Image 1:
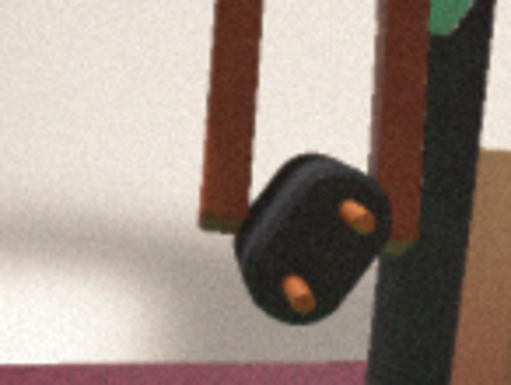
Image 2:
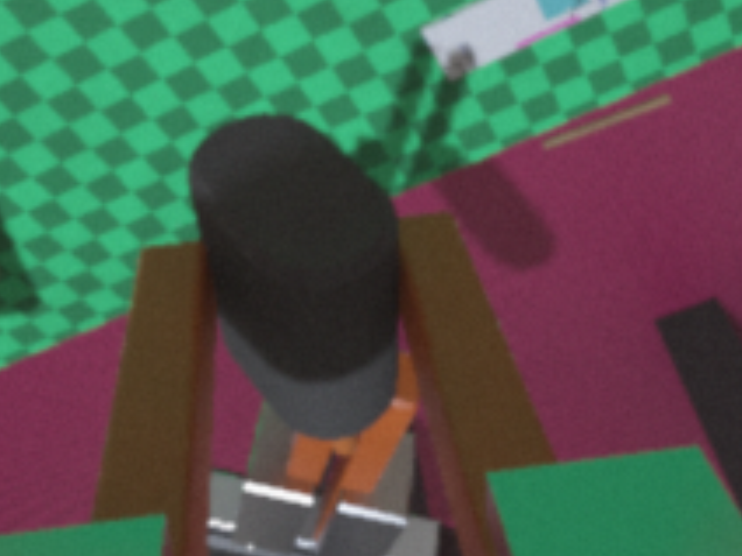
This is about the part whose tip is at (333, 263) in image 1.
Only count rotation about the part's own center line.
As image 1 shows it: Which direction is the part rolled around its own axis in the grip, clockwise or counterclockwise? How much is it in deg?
Clockwise, 30°
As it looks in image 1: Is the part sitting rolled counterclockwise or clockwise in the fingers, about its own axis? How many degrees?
Clockwise, 30°
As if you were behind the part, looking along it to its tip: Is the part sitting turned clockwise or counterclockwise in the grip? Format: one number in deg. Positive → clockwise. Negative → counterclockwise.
-30
